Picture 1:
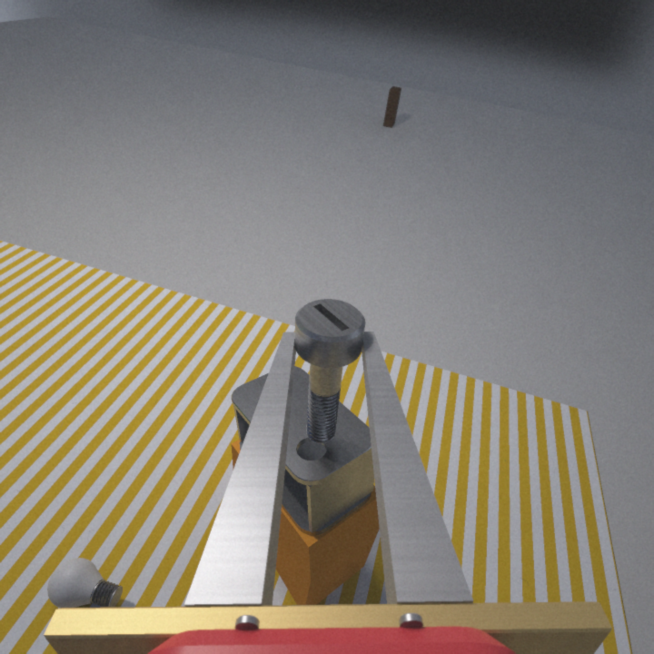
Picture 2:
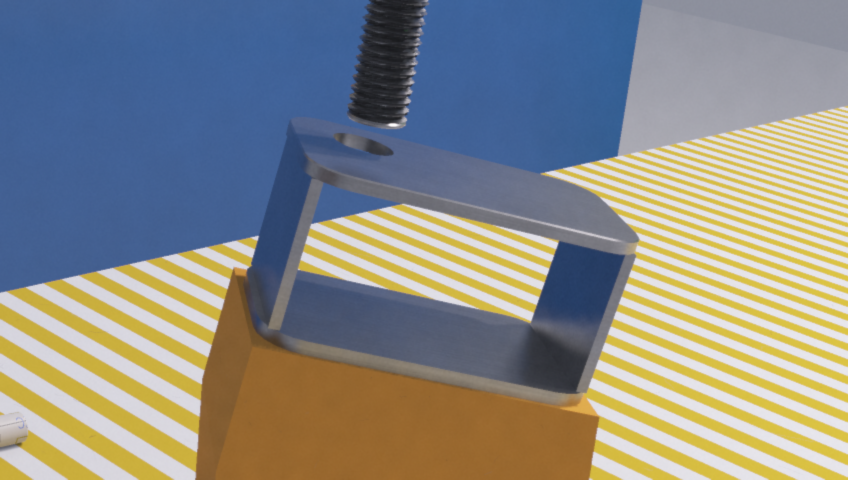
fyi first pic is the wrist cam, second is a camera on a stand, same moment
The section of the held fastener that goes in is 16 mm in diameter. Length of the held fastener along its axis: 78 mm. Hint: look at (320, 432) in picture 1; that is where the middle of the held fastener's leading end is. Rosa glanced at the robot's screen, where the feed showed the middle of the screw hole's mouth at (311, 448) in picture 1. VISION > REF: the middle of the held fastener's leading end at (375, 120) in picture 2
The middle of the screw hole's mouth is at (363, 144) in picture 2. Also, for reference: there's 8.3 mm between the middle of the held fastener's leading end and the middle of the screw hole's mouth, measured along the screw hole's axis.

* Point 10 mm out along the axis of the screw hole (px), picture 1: (310, 435)
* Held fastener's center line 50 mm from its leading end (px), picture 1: (326, 364)
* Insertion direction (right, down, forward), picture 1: [0.00, 0.84, 0.54]
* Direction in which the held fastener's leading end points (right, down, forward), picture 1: [-0.07, 0.79, 0.61]
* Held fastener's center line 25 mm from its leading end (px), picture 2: (393, 24)
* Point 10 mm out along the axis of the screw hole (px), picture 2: (374, 108)
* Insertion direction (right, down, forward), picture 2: [-0.29, 0.92, 0.27]
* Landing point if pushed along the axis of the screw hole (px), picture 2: (366, 150)
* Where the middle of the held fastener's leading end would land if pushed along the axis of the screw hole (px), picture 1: (321, 443)
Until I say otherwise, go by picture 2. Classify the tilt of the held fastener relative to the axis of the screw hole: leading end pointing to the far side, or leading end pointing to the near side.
Far side
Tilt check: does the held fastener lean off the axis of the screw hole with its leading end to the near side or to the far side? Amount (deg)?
Far side, 2°
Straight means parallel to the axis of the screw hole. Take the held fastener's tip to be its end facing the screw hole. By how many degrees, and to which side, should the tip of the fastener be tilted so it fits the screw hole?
6° to the left
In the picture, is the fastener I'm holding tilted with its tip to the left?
No
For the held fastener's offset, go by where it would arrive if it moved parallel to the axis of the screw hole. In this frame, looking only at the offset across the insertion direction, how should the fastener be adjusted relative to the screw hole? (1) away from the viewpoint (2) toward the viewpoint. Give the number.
1
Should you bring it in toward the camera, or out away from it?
Out away from it
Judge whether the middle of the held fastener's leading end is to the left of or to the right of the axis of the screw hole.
Right
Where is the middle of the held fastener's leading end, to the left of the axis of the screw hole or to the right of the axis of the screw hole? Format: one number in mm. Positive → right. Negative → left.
1
